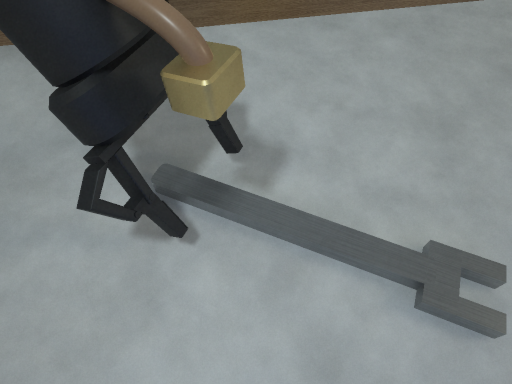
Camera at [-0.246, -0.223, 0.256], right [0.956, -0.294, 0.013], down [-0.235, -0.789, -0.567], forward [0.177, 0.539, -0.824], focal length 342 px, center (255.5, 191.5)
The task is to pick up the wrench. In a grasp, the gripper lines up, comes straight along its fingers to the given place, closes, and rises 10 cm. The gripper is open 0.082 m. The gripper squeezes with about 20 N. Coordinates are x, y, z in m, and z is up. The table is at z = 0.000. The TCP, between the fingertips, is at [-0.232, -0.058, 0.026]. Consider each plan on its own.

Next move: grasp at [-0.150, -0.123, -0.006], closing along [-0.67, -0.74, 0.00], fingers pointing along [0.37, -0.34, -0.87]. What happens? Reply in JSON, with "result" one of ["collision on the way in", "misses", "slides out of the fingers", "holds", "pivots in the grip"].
{"result": "collision on the way in"}

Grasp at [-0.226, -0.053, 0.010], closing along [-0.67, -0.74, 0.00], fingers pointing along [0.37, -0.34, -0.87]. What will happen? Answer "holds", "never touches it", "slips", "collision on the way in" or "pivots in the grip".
pivots in the grip

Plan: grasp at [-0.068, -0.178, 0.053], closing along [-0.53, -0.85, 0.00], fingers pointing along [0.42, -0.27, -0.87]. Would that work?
No

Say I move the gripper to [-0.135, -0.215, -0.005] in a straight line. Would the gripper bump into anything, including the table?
Yes.

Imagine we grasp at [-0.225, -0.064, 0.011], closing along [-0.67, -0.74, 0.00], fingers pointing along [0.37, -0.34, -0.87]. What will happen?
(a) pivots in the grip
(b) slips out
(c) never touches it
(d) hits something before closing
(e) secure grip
a

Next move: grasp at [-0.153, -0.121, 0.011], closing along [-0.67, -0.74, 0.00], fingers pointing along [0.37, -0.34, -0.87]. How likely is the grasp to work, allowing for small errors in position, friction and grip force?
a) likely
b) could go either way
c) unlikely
a

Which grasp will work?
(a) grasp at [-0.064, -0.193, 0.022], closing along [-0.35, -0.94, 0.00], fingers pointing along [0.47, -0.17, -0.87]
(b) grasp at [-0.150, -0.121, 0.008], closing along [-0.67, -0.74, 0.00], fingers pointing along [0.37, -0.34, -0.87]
(b)
